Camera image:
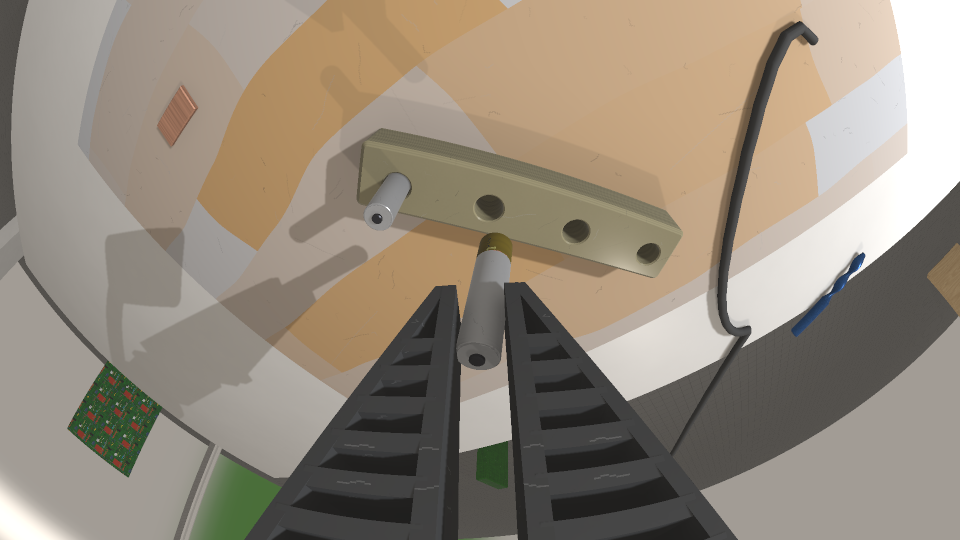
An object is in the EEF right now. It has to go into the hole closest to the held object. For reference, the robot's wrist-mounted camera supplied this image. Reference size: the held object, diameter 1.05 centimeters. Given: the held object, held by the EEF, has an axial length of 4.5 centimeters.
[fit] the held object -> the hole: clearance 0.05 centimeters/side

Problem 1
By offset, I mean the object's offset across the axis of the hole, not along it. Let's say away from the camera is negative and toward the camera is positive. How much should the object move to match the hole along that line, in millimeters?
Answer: -2.9 mm

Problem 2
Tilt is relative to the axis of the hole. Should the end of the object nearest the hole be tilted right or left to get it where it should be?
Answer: left

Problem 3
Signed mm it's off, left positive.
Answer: -2.9 mm

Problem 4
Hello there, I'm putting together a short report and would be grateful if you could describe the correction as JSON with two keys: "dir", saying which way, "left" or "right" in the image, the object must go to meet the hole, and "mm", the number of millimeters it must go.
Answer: {"dir": "left", "mm": 2.9}

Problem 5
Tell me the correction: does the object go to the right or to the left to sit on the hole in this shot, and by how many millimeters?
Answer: To the left, 2.9 millimeters
